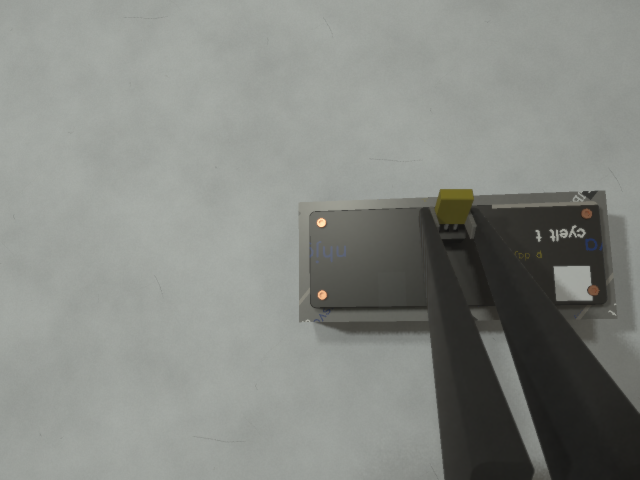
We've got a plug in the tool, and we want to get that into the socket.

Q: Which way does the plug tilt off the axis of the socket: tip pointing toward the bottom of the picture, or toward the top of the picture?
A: Down

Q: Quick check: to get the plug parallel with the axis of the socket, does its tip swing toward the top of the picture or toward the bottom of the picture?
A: Up

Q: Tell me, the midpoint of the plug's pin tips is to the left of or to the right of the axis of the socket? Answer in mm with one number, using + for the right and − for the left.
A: -1

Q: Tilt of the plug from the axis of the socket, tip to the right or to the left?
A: Left
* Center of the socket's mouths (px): (446, 229)
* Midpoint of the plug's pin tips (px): (445, 228)
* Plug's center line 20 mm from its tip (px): (455, 198)
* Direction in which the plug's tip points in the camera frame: [0.03, 0.52, 0.86]
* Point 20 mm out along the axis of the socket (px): (453, 220)
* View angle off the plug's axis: 34.3°
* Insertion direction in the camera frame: [0.13, 0.15, 0.98]

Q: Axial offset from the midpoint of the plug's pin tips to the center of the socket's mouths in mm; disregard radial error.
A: Can't tell exactly from nearly end-on: about 0 to 14 mm. A side view would settle it.
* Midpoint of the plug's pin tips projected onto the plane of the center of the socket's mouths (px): (445, 229)
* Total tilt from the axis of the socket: 23.3°
